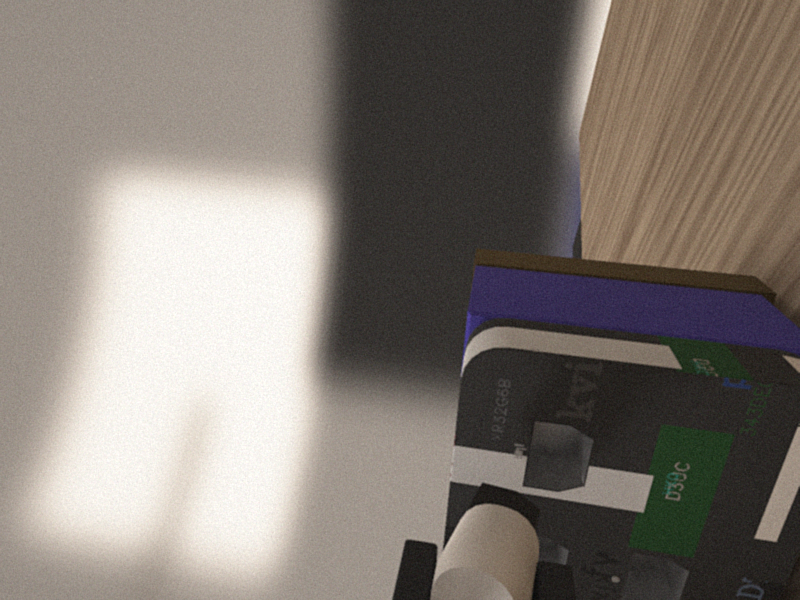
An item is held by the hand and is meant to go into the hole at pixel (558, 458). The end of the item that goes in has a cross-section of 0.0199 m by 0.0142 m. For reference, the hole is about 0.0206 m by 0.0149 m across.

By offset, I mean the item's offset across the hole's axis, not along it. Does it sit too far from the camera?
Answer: Yes.
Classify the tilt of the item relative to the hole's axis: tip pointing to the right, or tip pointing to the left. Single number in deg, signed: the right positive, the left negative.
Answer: 8
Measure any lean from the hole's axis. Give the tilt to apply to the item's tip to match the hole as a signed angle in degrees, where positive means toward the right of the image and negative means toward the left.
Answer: -8°
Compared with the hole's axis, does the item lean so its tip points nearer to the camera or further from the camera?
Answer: further
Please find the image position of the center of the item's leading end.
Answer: (506, 528)
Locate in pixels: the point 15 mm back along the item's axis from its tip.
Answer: (494, 560)
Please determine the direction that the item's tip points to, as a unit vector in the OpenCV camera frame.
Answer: [0.35, -0.07, 0.93]
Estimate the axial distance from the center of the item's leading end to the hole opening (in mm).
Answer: 16.9
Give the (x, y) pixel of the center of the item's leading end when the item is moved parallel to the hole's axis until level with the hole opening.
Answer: (506, 481)
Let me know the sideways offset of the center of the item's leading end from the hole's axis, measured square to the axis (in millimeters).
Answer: 15.7
